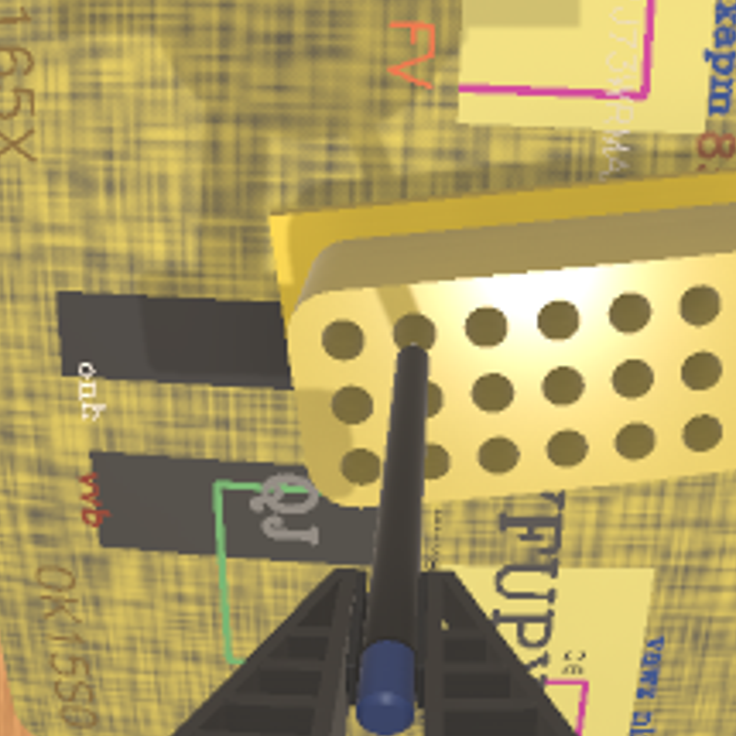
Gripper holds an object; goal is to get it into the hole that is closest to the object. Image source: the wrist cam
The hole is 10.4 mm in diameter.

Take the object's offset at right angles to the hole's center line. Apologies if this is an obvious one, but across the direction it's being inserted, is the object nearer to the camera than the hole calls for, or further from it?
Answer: further
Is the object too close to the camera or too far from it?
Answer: Too far
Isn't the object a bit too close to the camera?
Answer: No
